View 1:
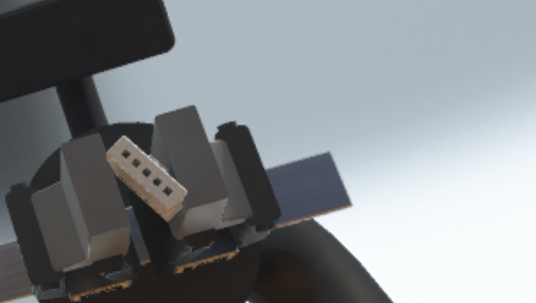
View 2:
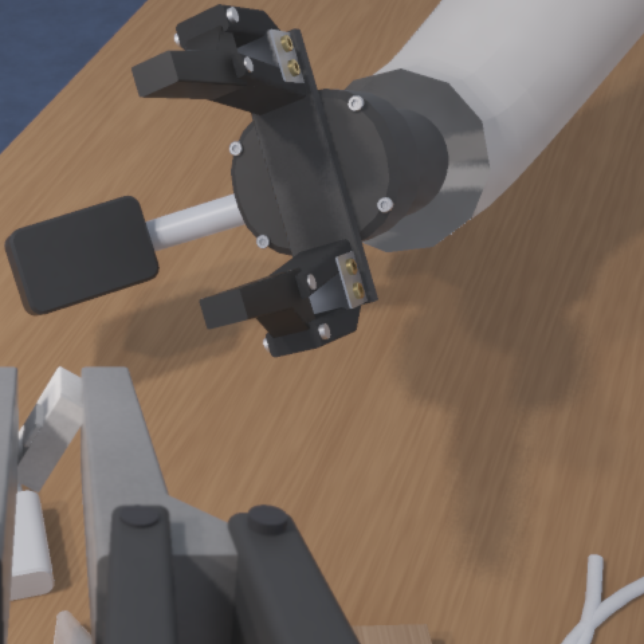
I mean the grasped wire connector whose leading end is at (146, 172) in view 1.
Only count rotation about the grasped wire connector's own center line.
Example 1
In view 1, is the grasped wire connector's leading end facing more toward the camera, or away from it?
Toward
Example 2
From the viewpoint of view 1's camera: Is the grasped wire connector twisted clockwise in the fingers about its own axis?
No
